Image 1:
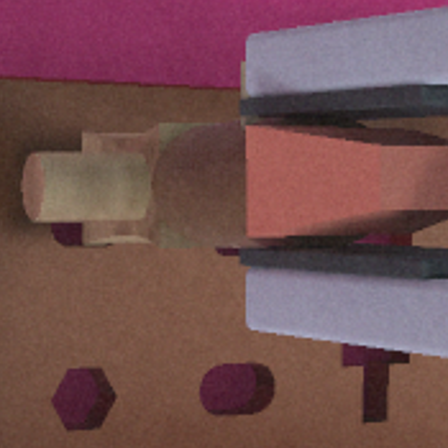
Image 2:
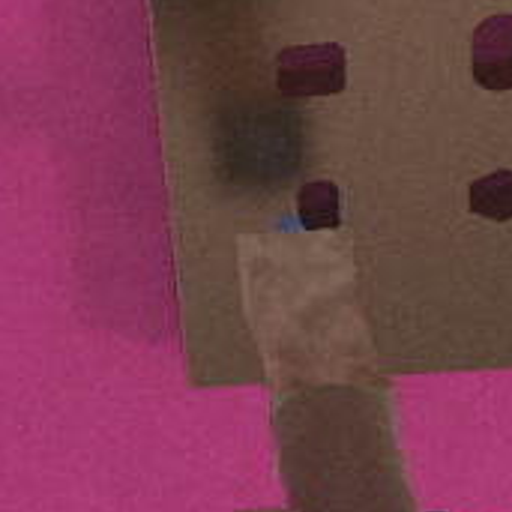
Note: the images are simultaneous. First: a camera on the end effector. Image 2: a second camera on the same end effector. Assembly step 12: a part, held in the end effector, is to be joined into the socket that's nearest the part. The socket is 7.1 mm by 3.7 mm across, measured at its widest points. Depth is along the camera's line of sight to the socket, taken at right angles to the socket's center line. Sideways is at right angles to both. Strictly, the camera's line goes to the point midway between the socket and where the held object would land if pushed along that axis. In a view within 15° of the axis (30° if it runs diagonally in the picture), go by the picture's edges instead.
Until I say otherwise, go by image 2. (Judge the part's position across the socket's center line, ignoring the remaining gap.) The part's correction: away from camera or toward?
Away from the camera.

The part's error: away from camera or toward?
Toward the camera.

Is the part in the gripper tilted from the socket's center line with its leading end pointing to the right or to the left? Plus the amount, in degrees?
right, 2.1°

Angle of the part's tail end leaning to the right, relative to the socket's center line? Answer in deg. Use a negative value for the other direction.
-2.1

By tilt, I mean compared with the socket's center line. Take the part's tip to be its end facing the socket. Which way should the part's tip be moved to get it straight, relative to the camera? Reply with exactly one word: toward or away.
away

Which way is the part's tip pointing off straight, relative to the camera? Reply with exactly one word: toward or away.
toward

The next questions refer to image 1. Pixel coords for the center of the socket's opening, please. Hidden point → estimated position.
[87, 226]

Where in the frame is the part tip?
[114, 188]

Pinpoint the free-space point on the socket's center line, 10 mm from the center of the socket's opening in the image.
[133, 230]

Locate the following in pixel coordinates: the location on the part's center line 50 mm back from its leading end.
[415, 178]

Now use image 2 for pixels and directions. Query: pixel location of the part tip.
[286, 227]

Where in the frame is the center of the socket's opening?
[319, 209]

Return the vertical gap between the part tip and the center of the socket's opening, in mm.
3.2 mm

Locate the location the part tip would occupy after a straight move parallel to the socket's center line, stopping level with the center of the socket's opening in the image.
[279, 202]

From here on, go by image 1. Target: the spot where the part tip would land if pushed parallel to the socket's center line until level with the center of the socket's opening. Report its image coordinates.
[100, 188]
